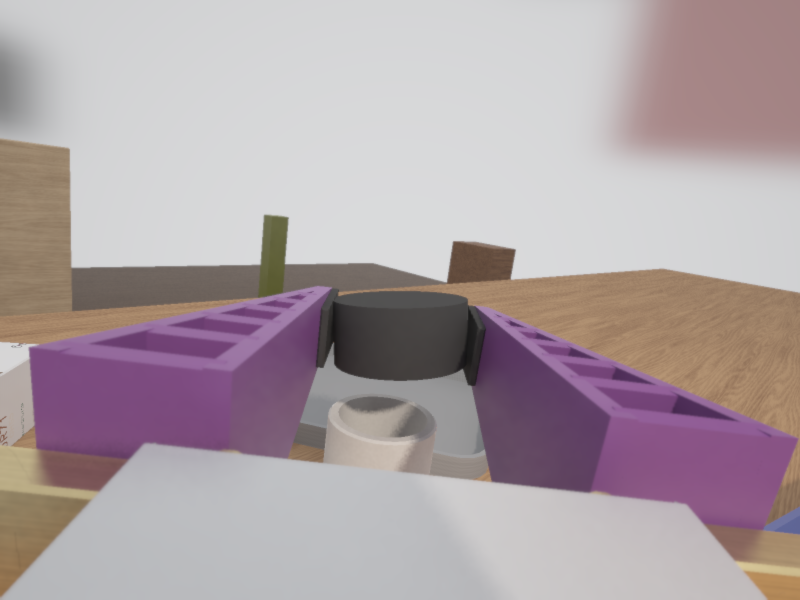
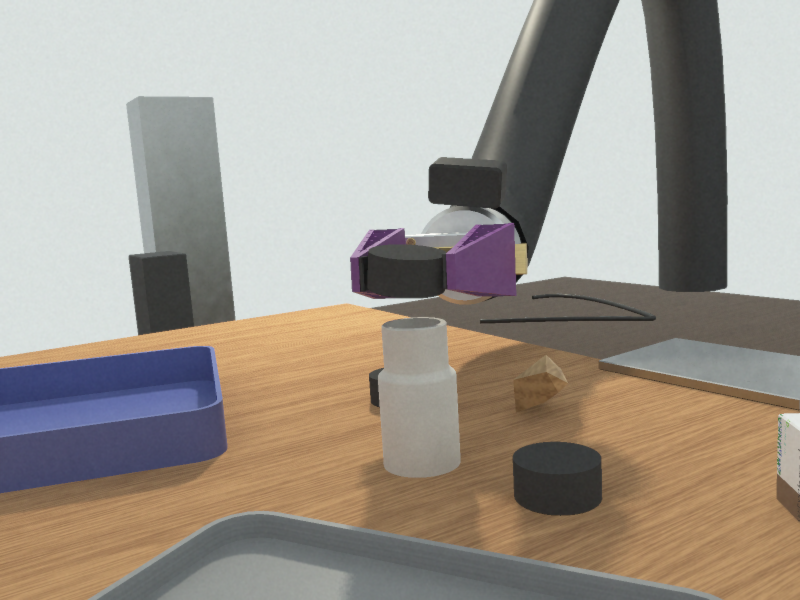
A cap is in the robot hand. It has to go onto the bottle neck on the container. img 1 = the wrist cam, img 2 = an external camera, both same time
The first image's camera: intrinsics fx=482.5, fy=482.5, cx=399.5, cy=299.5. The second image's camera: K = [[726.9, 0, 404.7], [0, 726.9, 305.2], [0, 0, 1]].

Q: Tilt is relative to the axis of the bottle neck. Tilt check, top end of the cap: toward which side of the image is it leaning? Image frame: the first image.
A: Left

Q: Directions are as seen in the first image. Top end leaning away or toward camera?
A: away

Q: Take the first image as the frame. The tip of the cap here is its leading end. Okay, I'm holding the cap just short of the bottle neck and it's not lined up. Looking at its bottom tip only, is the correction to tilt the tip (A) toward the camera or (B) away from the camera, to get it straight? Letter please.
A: B

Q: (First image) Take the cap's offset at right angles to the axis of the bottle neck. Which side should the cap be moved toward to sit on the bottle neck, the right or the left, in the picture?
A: left

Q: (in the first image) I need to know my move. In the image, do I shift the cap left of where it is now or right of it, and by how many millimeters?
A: Left of it, 2 mm

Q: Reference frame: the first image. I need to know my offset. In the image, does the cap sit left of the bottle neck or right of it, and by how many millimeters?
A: Right of it, 2 mm
